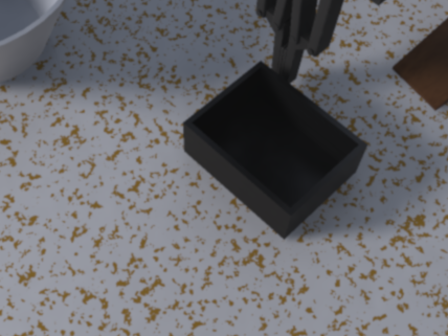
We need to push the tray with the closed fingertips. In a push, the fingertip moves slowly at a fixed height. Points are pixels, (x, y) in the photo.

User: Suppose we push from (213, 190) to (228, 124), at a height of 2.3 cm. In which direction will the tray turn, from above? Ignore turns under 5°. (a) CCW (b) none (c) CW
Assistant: c
